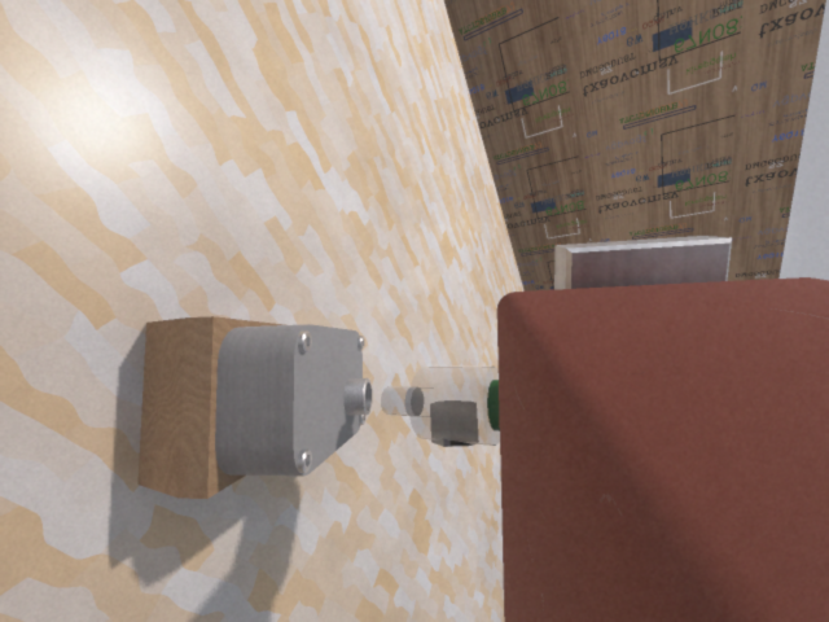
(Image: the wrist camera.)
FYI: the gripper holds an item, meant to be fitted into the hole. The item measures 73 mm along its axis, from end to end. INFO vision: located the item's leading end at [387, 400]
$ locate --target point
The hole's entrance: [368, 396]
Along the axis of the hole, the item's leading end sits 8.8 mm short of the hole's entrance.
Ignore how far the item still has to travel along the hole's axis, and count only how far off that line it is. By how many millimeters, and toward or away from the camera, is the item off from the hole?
3.6 mm toward the camera.

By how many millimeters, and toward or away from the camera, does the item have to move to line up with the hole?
3.6 mm away from the camera.

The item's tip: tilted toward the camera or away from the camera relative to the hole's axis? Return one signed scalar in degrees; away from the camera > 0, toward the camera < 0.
+21

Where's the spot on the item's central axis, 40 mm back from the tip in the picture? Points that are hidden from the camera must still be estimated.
[484, 404]

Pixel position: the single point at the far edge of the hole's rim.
[371, 396]

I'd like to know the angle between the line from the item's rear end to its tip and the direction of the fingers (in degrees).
70°

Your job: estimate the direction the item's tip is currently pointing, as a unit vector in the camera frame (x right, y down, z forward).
[-0.87, 0.09, 0.48]

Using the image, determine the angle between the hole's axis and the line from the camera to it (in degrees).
76°

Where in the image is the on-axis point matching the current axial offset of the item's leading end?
[389, 396]

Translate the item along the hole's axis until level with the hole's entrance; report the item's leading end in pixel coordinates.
[366, 400]
